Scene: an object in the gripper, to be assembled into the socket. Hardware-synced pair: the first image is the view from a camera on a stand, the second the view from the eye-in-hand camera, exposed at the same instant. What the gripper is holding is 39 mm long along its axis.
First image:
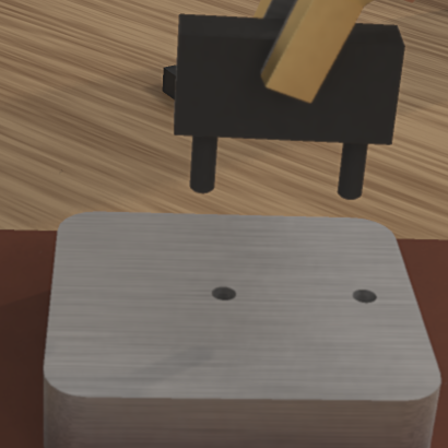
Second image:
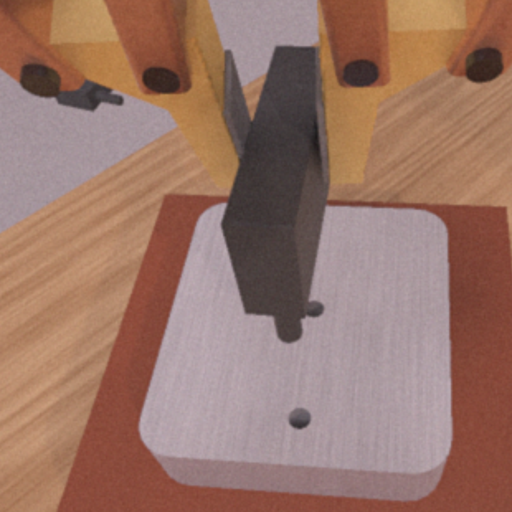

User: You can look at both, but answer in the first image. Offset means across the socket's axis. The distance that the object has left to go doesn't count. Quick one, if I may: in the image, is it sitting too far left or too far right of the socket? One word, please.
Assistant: left

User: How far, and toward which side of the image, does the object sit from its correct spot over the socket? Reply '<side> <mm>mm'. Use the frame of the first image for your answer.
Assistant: left 6.4mm
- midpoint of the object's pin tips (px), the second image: (301, 273)
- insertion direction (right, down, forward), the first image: [-0.07, 0.88, 0.46]
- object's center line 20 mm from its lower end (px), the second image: (293, 207)
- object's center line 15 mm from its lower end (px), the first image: (281, 131)
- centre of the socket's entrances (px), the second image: (307, 360)

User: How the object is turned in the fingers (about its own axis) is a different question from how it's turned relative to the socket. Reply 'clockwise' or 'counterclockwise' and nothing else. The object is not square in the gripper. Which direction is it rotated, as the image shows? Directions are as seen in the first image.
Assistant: clockwise

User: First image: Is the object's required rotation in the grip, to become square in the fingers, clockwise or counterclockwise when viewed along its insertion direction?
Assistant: Counterclockwise
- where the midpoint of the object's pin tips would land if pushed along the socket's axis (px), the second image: (310, 339)
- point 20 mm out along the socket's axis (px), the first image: (302, 219)

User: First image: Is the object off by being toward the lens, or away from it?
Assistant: Toward the lens, 1.0 mm.

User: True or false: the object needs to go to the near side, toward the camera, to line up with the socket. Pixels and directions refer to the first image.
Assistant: False
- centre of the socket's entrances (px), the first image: (294, 294)
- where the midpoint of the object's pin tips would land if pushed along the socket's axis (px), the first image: (266, 294)
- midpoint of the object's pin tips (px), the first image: (275, 192)

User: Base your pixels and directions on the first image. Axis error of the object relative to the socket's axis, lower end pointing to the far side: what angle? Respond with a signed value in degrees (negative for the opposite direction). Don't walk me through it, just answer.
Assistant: 0.0

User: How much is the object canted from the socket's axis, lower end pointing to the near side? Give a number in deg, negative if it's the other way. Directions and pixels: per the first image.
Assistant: 0.0

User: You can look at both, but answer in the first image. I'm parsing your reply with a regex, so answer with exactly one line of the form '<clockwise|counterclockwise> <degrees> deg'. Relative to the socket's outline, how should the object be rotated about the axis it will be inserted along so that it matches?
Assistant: counterclockwise 2.0 deg
